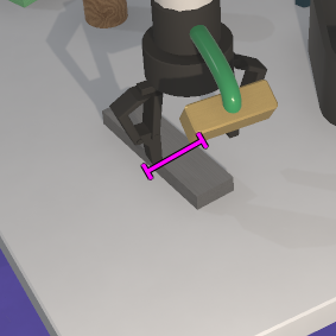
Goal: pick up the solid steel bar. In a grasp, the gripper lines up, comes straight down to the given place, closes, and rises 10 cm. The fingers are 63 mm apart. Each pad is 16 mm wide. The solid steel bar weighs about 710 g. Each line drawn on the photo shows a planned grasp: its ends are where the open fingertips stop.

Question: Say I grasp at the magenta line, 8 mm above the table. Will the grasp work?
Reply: Yes
